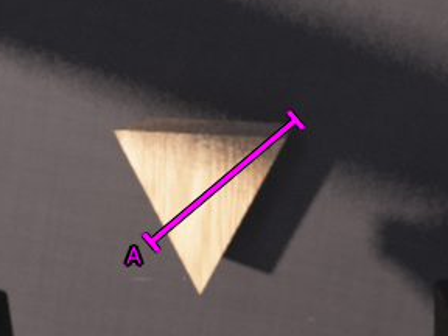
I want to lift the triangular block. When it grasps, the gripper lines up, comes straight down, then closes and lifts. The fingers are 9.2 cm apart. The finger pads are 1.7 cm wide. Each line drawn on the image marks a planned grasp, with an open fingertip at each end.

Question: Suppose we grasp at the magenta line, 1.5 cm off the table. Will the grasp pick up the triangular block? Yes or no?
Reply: Yes
